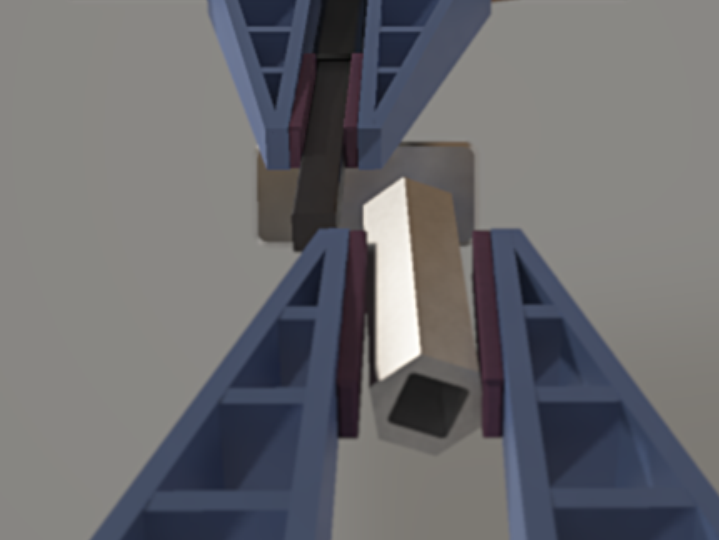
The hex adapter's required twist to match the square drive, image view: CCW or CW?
CCW

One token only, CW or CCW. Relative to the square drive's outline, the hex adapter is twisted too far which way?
CW

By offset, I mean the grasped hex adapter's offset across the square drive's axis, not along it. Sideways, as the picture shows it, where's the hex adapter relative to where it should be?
Too far right

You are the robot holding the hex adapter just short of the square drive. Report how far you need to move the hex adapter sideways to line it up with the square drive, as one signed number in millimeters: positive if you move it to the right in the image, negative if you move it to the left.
-12.8 mm

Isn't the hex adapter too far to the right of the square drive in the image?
Yes

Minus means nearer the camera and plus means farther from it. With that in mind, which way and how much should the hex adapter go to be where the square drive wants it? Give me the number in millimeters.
+12.3 mm

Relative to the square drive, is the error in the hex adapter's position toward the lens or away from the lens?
Toward the lens

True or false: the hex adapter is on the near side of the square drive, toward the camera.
True

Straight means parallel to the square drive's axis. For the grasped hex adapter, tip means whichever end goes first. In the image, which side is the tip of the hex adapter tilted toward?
Left
